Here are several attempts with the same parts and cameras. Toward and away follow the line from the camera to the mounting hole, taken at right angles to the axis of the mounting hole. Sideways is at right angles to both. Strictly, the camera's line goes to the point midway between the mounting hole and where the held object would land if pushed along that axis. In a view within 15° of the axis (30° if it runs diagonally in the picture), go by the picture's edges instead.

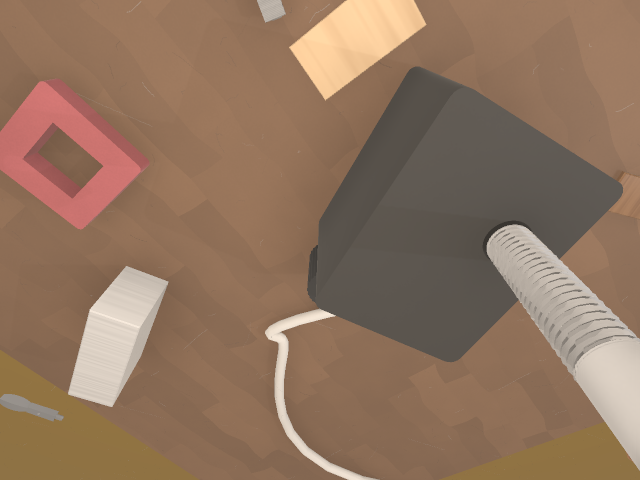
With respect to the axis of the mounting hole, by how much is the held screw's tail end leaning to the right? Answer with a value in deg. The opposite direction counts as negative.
0
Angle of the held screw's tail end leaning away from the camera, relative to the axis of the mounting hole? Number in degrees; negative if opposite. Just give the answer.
0
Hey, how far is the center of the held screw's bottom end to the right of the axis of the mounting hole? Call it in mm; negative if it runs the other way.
0.0
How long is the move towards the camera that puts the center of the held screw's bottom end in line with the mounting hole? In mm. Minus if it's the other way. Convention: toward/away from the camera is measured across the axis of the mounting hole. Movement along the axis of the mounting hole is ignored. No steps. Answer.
0.0

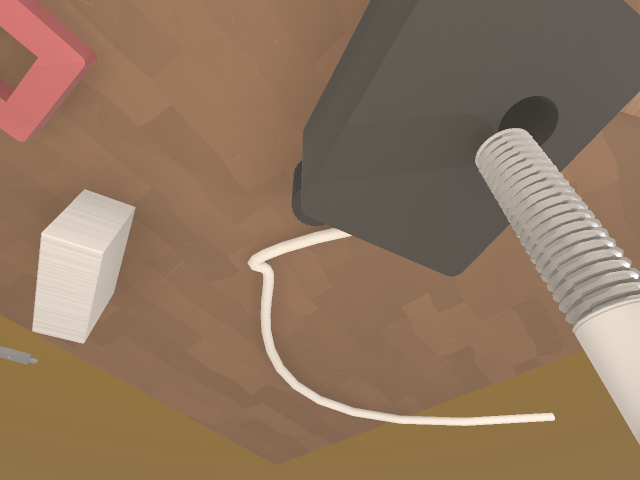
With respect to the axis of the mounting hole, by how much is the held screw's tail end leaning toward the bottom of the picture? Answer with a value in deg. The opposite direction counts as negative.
+9
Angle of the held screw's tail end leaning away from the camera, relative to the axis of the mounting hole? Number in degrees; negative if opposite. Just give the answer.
+13
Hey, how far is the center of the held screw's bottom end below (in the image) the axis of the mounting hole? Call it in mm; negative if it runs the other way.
+8.9
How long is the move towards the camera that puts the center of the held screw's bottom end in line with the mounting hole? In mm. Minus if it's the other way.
-4.3

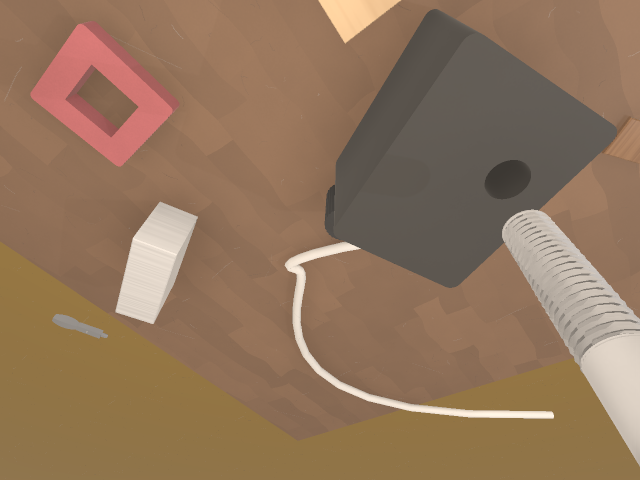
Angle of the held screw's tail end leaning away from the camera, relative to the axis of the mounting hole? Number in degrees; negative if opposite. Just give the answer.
-4
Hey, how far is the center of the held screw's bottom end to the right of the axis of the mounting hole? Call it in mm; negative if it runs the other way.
-4.3
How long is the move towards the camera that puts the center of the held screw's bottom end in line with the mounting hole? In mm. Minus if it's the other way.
+1.7

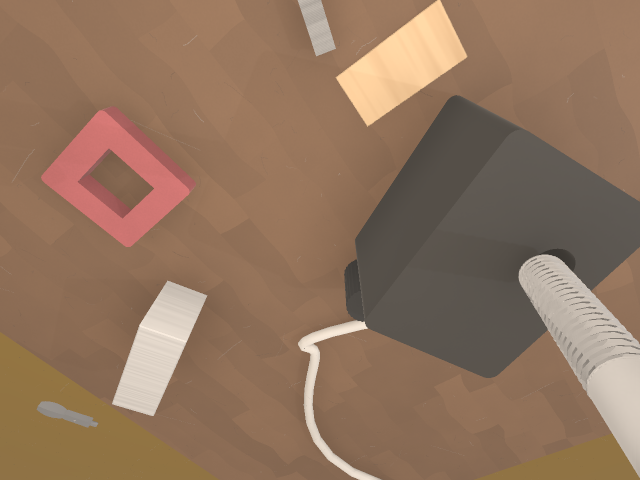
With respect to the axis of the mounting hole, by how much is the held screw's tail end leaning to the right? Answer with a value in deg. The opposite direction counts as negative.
-2
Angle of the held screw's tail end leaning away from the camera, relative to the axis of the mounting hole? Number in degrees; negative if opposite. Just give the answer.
-11
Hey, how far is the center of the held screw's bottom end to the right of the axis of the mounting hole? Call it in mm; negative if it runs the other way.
-3.5
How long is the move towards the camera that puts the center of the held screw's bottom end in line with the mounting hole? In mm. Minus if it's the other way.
-4.7

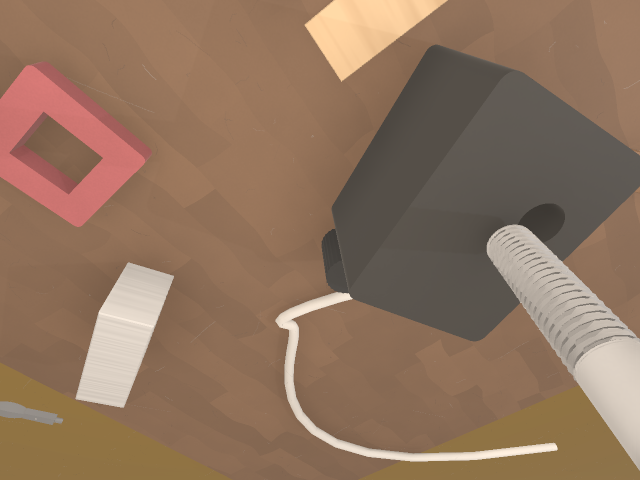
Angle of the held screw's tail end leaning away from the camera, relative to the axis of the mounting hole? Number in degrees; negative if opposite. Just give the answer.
-6
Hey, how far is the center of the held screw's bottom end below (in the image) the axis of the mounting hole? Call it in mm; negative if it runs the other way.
+11.5
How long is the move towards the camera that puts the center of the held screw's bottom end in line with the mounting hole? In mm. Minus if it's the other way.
-6.8

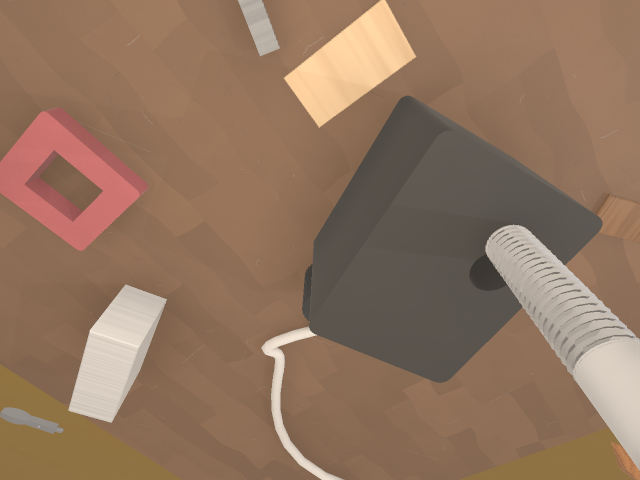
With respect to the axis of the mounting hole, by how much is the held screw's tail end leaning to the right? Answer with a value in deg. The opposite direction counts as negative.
0
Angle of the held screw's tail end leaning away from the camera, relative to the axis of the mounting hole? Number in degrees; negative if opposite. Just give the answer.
0
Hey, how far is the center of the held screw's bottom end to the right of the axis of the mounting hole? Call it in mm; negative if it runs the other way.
+9.4
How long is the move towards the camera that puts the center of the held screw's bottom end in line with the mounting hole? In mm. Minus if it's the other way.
-7.2

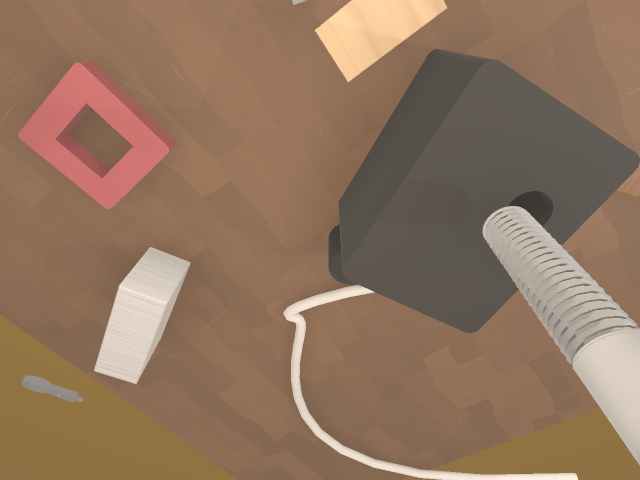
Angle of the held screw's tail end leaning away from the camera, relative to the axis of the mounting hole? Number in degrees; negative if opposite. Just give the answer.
+4
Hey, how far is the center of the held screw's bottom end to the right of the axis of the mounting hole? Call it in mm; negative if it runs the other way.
-8.0
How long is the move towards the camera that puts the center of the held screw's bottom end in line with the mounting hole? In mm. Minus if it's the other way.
-10.6
